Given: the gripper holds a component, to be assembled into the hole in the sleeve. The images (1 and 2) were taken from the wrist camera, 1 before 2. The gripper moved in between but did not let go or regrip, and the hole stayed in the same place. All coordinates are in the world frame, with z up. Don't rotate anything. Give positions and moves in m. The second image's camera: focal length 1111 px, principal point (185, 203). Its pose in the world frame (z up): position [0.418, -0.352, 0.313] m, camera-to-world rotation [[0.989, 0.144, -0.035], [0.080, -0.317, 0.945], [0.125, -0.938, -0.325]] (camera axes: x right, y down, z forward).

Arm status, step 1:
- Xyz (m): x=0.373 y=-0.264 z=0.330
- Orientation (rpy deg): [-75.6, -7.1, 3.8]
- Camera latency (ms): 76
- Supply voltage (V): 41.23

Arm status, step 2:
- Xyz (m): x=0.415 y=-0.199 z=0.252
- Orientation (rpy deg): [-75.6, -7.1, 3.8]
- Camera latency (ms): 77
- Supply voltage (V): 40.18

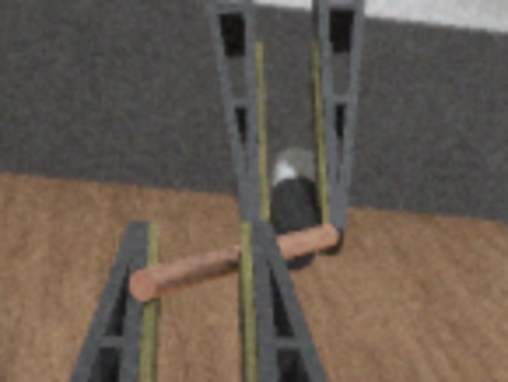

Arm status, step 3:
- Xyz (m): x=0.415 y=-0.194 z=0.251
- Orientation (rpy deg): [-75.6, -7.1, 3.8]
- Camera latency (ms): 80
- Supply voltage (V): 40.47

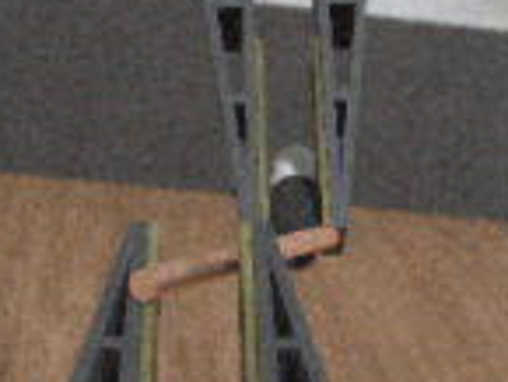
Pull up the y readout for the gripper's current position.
-0.194

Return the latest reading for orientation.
[-75.6, -7.1, 3.8]
